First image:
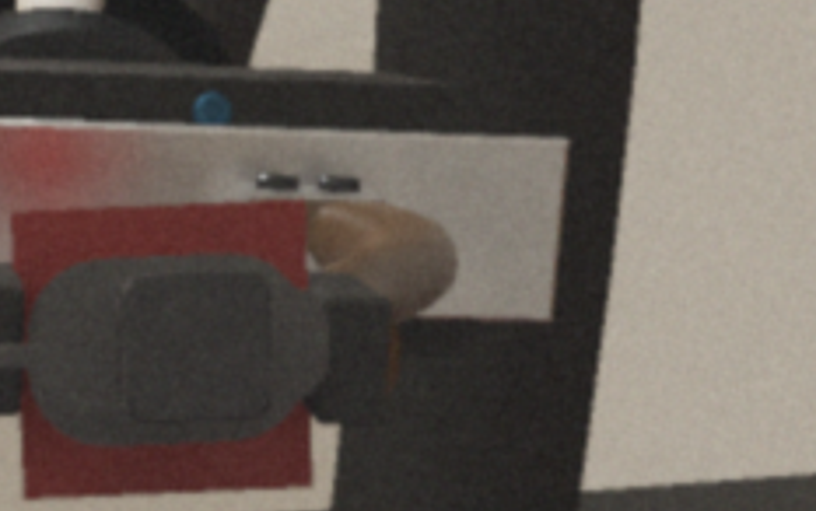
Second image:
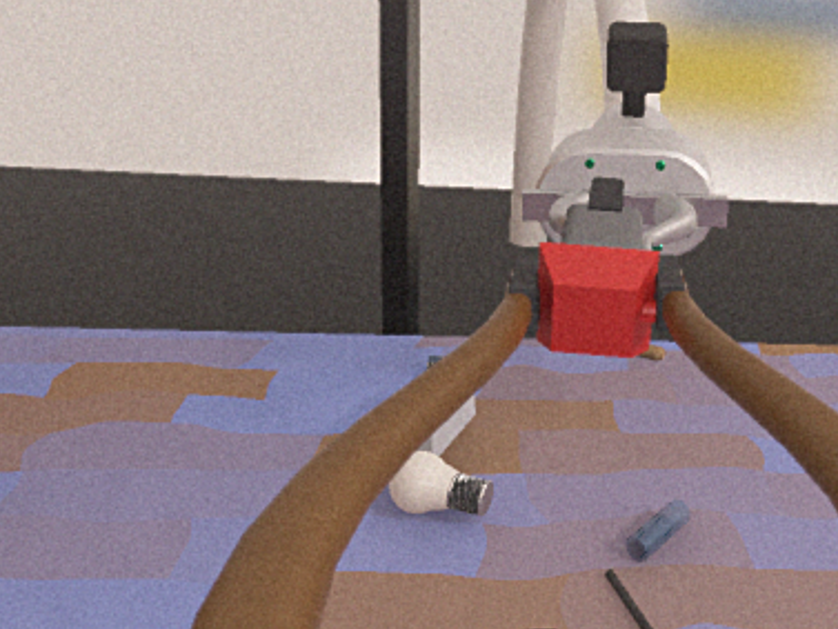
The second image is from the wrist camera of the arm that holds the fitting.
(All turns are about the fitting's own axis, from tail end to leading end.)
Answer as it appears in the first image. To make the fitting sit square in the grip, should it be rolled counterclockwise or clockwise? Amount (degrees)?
Clockwise, 4°

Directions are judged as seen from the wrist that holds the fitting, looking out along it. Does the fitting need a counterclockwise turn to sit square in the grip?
Yes

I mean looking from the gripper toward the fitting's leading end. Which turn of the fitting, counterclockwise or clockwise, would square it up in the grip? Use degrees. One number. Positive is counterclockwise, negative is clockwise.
4
